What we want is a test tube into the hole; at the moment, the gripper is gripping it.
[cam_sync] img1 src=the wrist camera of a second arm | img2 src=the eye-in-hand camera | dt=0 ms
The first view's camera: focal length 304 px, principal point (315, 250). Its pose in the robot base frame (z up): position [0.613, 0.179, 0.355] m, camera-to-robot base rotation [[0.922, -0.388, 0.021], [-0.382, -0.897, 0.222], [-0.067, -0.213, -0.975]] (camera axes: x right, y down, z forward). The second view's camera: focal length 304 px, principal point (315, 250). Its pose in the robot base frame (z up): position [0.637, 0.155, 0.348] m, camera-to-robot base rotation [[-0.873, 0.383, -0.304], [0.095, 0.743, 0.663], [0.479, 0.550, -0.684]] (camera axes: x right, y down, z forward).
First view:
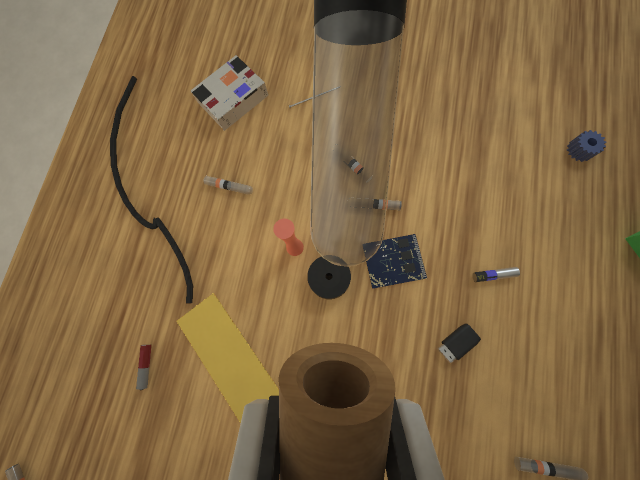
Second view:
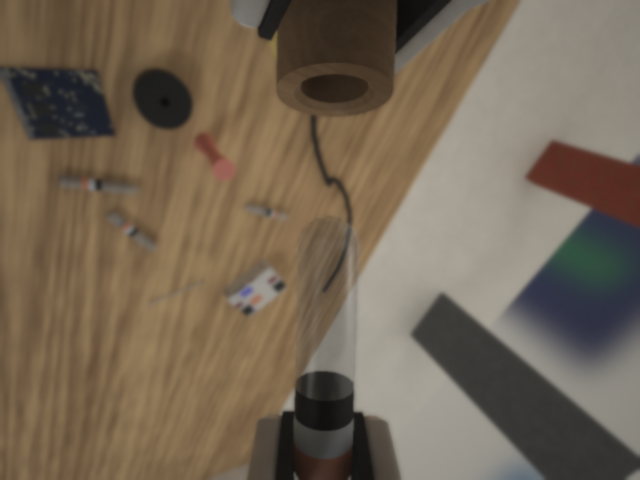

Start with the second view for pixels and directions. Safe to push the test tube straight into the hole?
Yes. It's lined up and straight, so guide it straight in.
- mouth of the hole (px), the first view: (336, 376)
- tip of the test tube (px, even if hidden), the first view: (344, 263)
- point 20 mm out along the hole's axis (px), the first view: (342, 266)
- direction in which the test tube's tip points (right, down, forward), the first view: [-0.02, 0.95, 0.30]
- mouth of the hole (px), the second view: (334, 95)
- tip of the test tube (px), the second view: (329, 216)
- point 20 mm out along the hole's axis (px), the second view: (330, 213)
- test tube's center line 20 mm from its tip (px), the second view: (326, 330)
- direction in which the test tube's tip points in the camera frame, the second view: [0.02, -1.00, -0.06]
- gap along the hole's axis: 20.5 mm
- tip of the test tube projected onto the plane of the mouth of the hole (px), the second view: (332, 94)
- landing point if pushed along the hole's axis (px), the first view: (338, 376)

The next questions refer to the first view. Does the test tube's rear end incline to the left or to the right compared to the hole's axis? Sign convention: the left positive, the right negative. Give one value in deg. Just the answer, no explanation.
0
